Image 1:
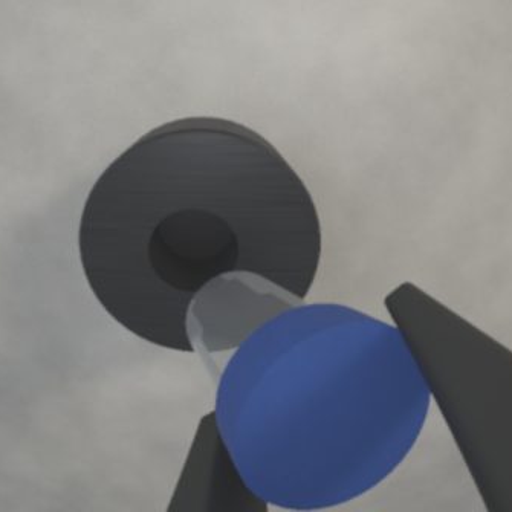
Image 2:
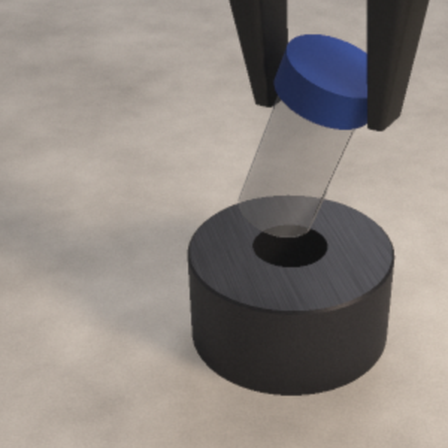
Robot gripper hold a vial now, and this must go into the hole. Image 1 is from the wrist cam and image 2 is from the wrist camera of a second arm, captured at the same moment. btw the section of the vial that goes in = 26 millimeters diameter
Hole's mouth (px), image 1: (193, 251)
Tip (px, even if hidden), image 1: (235, 319)
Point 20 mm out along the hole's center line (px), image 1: (189, 281)
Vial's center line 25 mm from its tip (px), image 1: (266, 350)
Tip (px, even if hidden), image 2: (274, 212)
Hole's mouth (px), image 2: (290, 245)
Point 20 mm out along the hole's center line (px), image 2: (291, 197)
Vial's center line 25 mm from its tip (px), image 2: (299, 154)
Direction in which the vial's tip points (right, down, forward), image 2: [-0.30, 0.69, 0.66]
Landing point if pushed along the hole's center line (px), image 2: (274, 268)
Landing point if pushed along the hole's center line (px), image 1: (232, 280)

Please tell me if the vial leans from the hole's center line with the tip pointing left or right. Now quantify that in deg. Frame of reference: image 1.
12 degrees left

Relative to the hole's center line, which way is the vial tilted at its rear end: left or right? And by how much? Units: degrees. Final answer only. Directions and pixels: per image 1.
12 degrees right

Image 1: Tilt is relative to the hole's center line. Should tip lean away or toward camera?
toward

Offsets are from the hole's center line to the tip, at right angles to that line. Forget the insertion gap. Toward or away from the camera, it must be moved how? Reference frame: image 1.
Toward the camera

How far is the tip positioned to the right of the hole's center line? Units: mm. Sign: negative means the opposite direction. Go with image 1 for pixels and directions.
11.8

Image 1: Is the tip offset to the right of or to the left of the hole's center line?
Right

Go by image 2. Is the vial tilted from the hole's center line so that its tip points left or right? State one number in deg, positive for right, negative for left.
-18

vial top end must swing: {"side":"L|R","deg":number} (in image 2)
{"side":"L","deg":18}
